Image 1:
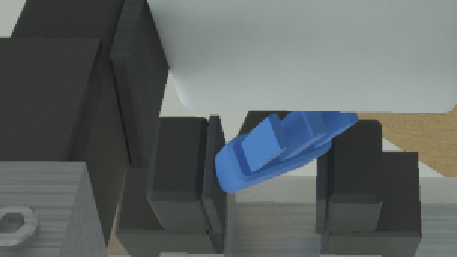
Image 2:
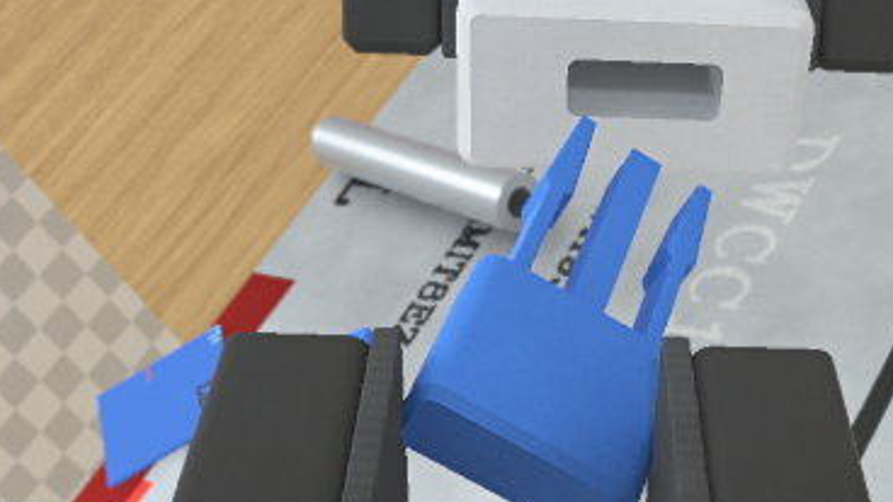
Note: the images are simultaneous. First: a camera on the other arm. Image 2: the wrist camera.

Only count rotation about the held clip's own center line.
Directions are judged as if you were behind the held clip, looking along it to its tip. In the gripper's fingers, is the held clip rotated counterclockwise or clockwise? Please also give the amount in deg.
23 degrees clockwise
